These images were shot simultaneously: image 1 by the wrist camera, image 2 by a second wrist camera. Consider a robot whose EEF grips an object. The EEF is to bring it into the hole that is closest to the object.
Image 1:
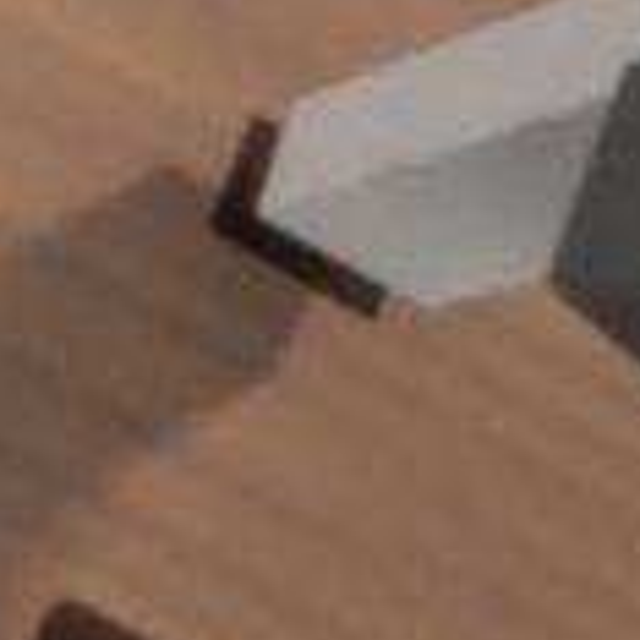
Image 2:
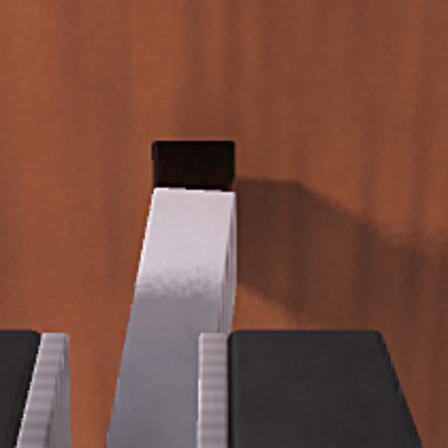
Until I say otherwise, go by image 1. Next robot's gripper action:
Tilt the object's tail end 5.5° toward the bottom of the picture, pivoting on its tip. Shift the object 0.0006 m away from the viewer. Then slide it straight in.
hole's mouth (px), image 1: x=314, y=217
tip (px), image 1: x=363, y=203
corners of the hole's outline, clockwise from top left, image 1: x=253, y=110, x=420, y=206, x=375, y=325, x=205, y=229
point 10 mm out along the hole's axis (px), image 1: x=468, y=192
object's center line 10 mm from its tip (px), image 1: x=526, y=151
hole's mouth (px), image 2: x=194, y=191
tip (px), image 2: x=195, y=238
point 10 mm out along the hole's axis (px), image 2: x=192, y=288
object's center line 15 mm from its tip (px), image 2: x=169, y=406
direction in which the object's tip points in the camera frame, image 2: [0.09, -0.50, 0.86]
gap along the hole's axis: 0.0043 m
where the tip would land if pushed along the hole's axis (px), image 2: x=196, y=198
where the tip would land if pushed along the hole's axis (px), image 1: x=300, y=214
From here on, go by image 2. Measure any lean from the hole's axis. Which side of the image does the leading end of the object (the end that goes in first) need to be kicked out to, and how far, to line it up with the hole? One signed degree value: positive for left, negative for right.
5.3°
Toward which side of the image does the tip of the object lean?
Right
